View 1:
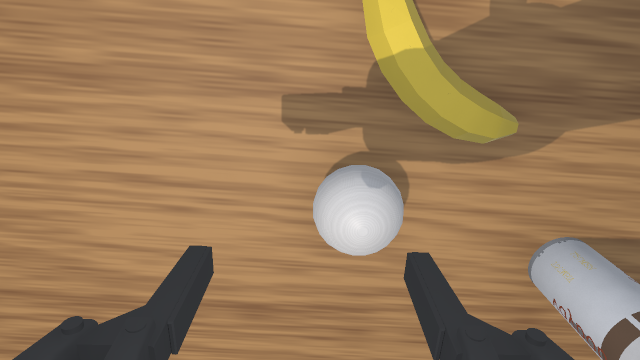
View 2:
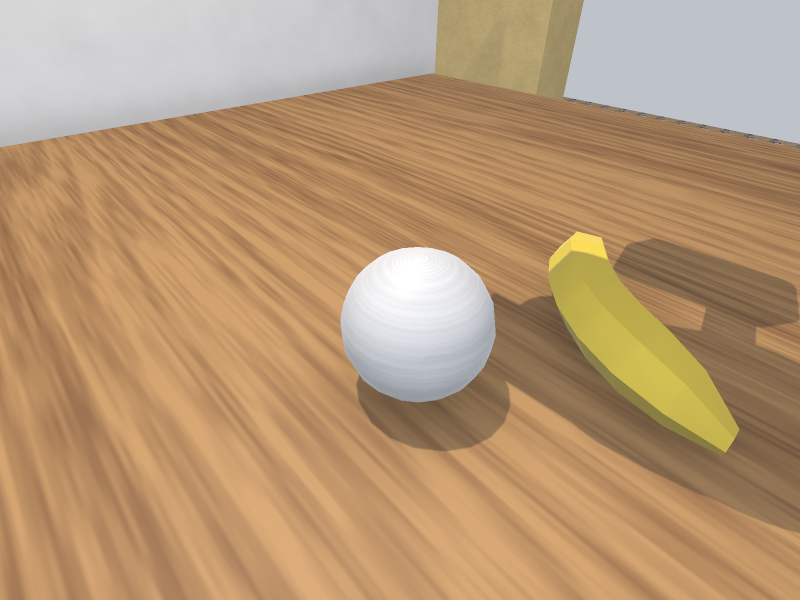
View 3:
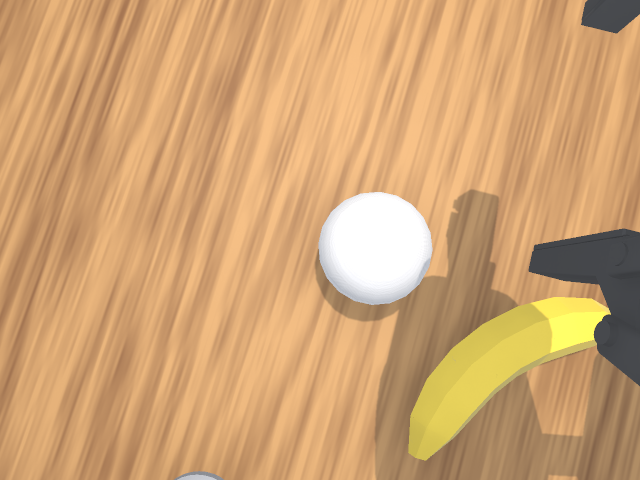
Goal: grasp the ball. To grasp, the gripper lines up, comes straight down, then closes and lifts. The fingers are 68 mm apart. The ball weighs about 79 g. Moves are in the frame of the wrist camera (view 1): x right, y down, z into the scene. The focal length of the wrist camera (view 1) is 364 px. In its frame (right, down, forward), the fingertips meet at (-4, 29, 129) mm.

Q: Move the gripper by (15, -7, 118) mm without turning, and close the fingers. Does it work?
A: No.

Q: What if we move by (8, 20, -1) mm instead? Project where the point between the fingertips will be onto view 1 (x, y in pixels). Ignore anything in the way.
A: (333, 321)

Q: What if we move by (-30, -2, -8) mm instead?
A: (219, 260)

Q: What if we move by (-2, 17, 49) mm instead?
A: (307, 273)

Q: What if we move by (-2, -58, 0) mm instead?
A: (303, 97)

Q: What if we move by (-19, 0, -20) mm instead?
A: (244, 279)

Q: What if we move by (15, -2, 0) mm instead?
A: (352, 256)

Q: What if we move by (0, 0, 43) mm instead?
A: (312, 241)
